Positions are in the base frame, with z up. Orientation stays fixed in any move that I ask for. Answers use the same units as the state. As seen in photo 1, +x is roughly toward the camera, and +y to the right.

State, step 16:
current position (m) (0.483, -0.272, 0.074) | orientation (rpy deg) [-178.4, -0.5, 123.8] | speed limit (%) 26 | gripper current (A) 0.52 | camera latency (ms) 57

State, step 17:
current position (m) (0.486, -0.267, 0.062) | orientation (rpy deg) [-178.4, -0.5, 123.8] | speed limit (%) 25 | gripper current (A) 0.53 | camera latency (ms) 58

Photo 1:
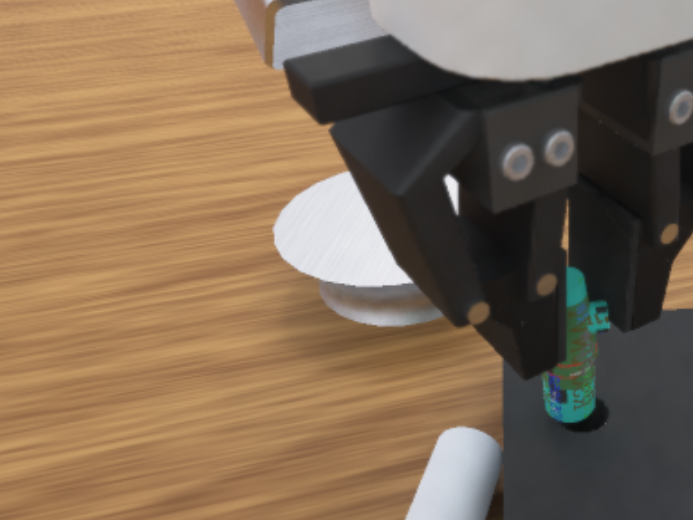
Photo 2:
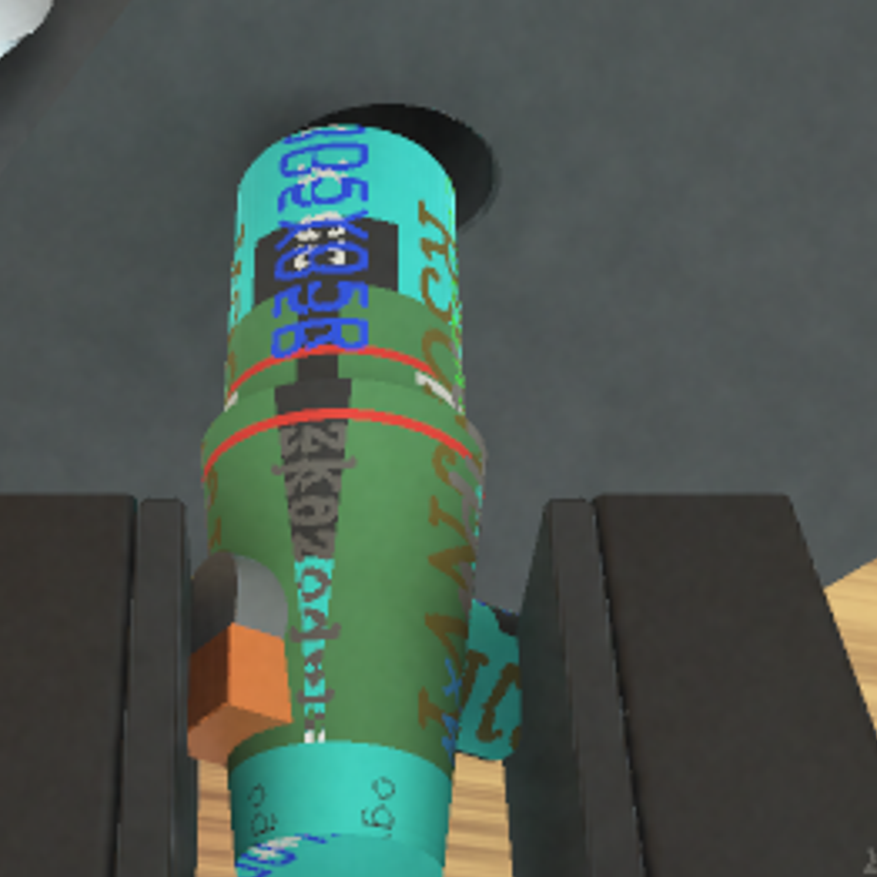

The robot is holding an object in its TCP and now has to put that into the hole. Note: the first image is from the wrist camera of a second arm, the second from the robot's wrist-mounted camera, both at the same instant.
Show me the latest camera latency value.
58 ms
